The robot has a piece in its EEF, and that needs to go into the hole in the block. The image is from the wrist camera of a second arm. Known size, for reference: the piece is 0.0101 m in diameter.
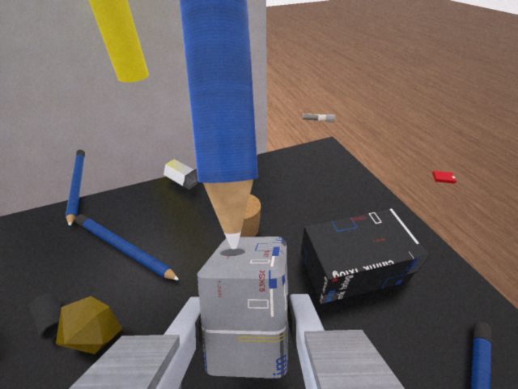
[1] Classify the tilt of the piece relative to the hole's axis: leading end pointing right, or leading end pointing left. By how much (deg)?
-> 1.1 deg right
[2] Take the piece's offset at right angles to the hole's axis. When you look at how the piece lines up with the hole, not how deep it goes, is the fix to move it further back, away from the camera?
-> Yes
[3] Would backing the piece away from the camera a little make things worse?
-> No
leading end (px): (234, 248)
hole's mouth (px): (232, 251)
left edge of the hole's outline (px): (220, 252)
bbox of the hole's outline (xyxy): [220, 247, 245, 255]
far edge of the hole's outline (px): (232, 247)
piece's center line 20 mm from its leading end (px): (224, 131)
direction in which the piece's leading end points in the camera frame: [0.05, 0.98, 0.20]
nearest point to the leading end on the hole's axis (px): (229, 191)
